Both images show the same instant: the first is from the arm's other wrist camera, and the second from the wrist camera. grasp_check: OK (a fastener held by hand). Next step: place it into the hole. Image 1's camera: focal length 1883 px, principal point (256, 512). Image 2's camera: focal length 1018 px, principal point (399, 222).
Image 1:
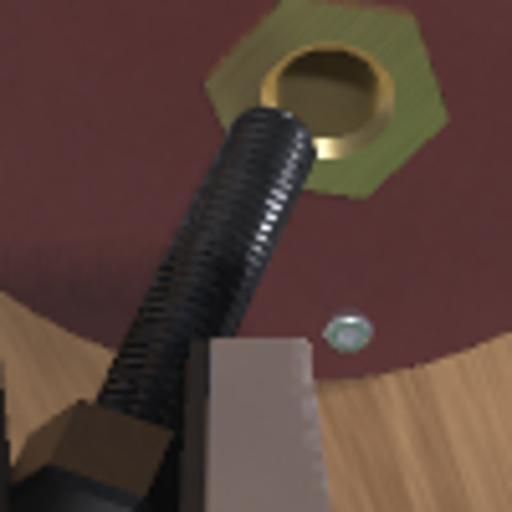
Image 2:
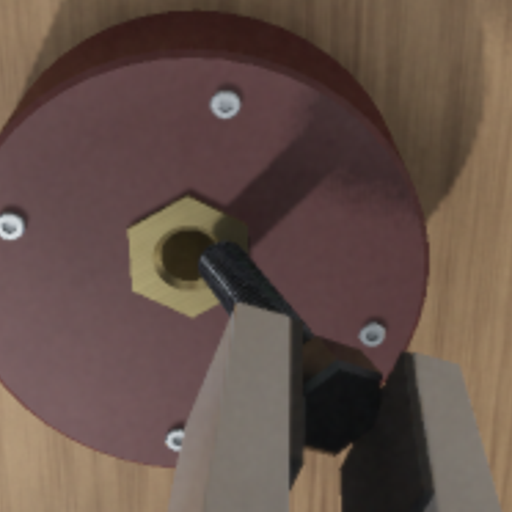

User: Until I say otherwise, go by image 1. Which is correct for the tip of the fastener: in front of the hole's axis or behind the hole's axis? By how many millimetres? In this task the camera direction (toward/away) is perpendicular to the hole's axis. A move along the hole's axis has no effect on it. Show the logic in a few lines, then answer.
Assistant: Image 1: tip at (274, 140), hole at (327, 102)
Image 2: tip at (221, 262), hole at (189, 258)
Let g be the gap along the axis, d the offset away from image 1's camera, and s the offset to the right in image 1
s ≈ -4.7 mm
In image 1 it looks 2.9 mm out along the axis: 0.55 g + 0.83 d + 0.02 s = 2.9
In image 2 it looks 0.2 mm out along the axis: 0.43 g - 0.89 d - 0.17 s = 0.2
Solving: g = 2.6 mm, d = 1.9 mm
Final answer: 1.9 mm behind

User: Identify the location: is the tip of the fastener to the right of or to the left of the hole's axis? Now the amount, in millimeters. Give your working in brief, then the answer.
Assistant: Tip at (274, 140), hole at (327, 102)
Gap along the axis ≈ 2.6 mm
Pushed straight in, it lands at (274, 123)
Its miss has a component of 54.0 px to the left
Scale that way ≈ 11.54 px/mm
Offset = 54.0 / 11.54 = 4.7 mm
Final answer: 4.7 mm left

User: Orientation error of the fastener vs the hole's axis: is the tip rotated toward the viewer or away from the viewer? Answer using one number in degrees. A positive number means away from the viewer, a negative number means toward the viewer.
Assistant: -5

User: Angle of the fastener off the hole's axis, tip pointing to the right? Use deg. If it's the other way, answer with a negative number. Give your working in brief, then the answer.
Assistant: Tip at (274, 140)
30 mm back along its center line: (156, 386)
If it were straight, that would be at (277, 371)
The difference has a component of 122.4 px to the left
At about 13.16 px/mm, that's 122.4 / 13.16 = 9.3 mm
Its rear end leans asin(9.3 / 30) = 18° that way, so its tip points to the right
Final answer: 18

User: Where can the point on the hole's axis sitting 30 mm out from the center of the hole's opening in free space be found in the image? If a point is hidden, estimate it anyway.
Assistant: (338, 327)

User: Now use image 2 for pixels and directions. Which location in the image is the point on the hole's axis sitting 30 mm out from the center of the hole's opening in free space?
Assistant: (181, 354)

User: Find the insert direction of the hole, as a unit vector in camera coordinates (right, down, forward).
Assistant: [-0.15, -0.40, 0.91]

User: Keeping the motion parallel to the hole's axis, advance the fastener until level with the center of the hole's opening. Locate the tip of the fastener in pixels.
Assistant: (221, 255)
